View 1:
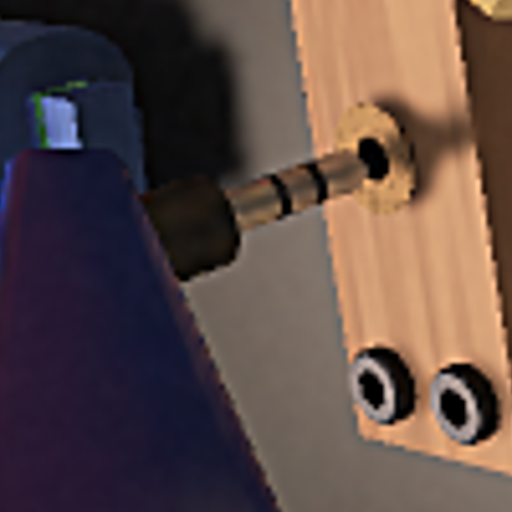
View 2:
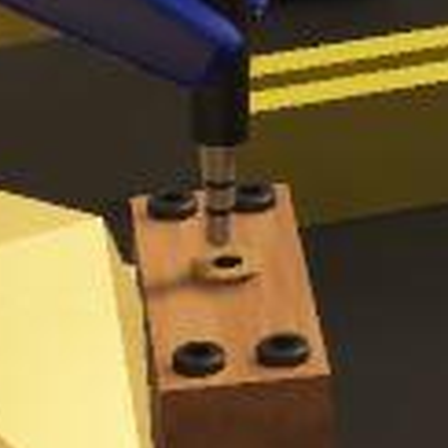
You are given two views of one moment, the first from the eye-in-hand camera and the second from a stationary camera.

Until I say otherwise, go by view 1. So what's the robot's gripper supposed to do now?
Tilt the gripped connector's tail end 2.2° up in the image and 4.8° towards the camera, pivoting on its tip. Shift the gripped connector 1.0 mm away from the camera. Then push it straight in.
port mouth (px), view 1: [373, 159]
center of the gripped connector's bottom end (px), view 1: [356, 167]
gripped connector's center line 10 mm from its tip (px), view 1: [254, 204]
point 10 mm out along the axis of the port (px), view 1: [276, 189]
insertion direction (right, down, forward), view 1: [0.85, -0.21, 0.49]
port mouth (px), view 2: [227, 261]
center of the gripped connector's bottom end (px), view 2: [217, 243]
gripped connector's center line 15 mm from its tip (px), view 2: [219, 129]
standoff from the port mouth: 2.6 mm
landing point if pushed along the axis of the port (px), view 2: [219, 263]
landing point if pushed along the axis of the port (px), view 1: [381, 159]

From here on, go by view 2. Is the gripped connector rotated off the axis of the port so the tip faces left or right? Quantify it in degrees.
3.9° left

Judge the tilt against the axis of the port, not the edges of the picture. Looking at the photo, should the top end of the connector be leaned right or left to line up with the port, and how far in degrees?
Left, 3.9°

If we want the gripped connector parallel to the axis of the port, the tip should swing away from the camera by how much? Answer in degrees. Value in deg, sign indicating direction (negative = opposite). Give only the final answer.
3.6

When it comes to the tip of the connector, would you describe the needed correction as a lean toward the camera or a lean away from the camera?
Away
